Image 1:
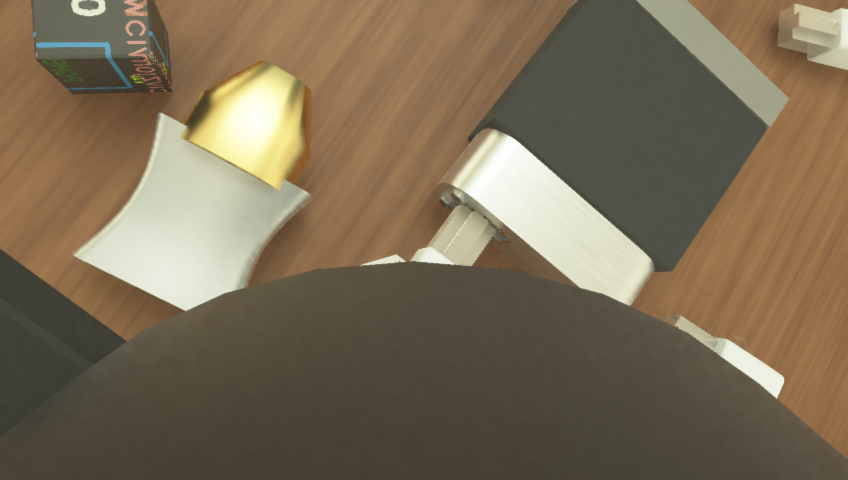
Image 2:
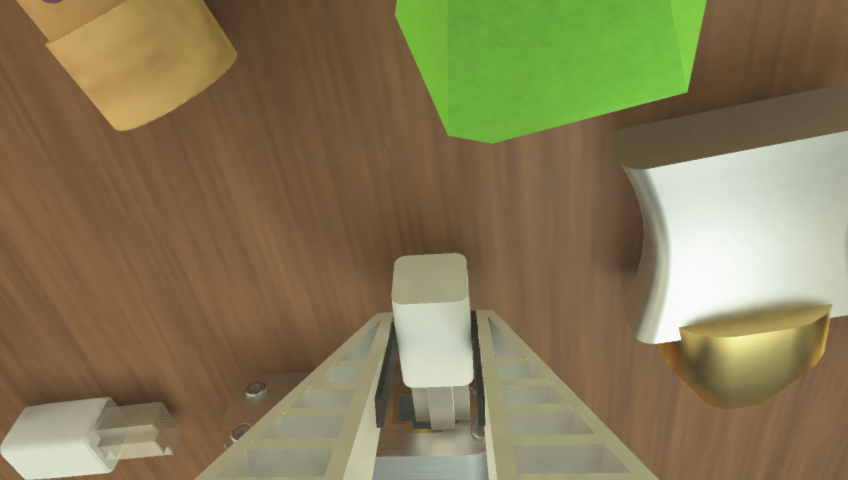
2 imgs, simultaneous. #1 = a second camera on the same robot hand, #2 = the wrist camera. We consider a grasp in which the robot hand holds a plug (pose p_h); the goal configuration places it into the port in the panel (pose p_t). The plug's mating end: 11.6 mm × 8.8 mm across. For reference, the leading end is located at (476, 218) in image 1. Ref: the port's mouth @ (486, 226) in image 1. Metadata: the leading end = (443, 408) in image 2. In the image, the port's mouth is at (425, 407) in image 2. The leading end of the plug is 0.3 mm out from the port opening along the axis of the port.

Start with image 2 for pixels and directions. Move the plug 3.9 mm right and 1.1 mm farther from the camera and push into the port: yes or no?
No. That move goes the wrong way. Move the plug 3.9 mm left and 1.1 mm farther from the camera. Then guide it straight in.
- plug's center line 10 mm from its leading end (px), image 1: (454, 247)
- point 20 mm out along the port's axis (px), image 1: (442, 284)
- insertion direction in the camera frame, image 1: [0.60, -0.77, 0.20]
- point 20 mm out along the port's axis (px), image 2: (420, 342)
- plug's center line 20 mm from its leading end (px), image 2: (436, 344)
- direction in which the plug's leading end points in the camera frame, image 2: [0.08, 0.80, 0.59]
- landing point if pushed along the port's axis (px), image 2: (443, 409)
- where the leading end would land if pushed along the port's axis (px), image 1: (476, 217)

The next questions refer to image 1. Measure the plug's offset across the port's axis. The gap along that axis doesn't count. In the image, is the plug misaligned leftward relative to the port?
Yes

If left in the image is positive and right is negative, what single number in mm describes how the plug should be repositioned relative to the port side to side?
-3.7 mm
